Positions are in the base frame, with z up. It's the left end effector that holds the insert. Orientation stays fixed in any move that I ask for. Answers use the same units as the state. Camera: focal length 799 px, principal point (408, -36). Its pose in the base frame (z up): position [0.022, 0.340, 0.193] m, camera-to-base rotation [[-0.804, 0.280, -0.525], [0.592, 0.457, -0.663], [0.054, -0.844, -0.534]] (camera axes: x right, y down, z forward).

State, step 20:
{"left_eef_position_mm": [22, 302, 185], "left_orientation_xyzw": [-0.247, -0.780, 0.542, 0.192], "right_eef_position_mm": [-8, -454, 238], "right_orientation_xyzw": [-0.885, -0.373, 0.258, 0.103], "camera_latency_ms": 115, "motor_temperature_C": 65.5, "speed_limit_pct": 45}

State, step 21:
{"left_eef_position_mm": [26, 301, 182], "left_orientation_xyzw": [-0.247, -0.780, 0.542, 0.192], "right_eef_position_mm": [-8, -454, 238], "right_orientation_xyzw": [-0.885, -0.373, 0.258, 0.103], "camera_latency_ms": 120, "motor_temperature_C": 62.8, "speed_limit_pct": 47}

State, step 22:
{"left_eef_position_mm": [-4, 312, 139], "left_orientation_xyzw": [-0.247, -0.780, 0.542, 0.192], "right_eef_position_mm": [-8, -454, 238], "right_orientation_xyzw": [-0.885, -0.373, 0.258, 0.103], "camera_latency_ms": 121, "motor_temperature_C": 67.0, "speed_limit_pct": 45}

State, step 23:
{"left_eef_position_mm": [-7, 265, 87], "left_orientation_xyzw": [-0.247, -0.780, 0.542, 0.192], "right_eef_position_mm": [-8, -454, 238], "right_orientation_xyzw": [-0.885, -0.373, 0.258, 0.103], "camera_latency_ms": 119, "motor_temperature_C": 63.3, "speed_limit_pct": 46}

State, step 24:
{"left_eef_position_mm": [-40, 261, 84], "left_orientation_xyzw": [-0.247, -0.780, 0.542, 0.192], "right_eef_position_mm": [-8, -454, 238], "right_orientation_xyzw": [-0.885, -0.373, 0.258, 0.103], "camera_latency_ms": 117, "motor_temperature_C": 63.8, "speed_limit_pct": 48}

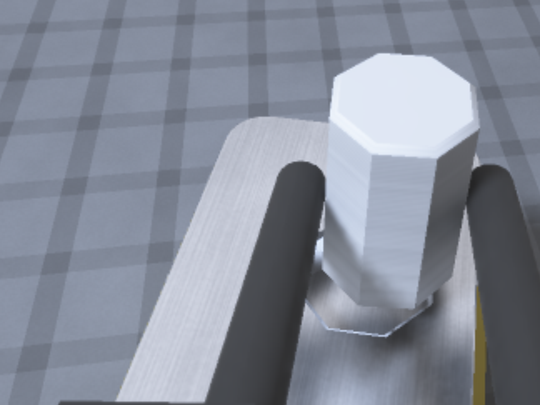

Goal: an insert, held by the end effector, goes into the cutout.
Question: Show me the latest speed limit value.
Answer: 48%
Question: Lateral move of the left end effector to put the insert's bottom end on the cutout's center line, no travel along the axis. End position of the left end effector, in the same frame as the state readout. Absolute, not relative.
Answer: [-37, 259, 84]
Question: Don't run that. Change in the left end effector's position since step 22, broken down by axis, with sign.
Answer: [-36, -51, -55]
